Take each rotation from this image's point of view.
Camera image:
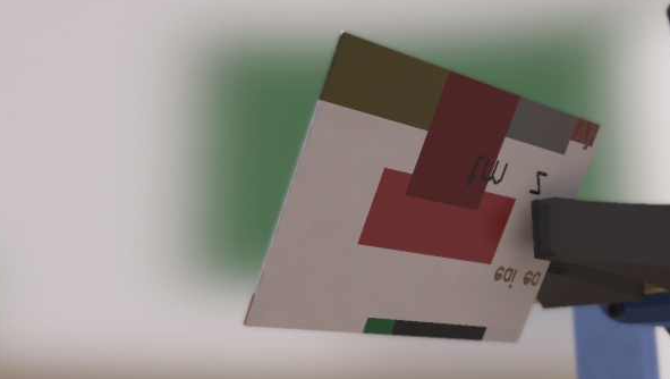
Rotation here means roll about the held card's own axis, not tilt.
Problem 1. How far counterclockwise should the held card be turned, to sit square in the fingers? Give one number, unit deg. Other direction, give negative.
28
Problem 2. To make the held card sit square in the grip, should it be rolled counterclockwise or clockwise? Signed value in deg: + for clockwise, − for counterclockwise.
-28
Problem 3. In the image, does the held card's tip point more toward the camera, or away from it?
Toward
